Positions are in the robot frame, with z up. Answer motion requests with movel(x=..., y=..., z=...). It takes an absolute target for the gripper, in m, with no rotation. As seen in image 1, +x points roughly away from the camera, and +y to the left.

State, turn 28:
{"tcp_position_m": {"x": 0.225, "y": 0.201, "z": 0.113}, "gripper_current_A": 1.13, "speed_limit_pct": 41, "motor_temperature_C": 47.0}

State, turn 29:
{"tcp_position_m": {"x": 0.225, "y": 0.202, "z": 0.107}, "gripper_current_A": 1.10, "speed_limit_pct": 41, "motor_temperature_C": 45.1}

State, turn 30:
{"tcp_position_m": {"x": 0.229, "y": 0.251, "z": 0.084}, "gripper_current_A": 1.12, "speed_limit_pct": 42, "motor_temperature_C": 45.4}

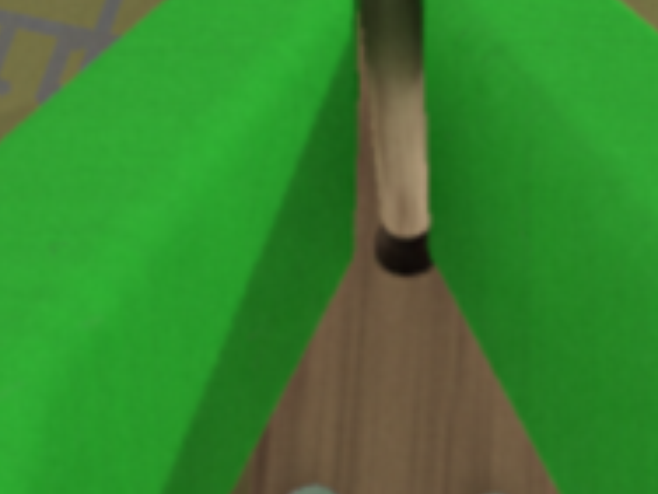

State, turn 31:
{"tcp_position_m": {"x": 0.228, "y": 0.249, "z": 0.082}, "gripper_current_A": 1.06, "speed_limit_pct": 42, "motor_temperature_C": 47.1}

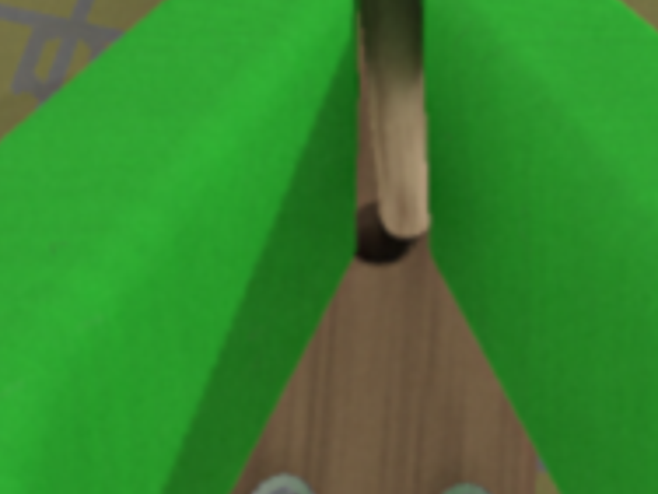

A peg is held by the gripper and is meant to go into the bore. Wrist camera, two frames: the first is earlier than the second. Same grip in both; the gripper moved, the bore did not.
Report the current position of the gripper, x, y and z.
{"x": 0.228, "y": 0.249, "z": 0.082}
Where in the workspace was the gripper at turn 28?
{"x": 0.225, "y": 0.201, "z": 0.113}
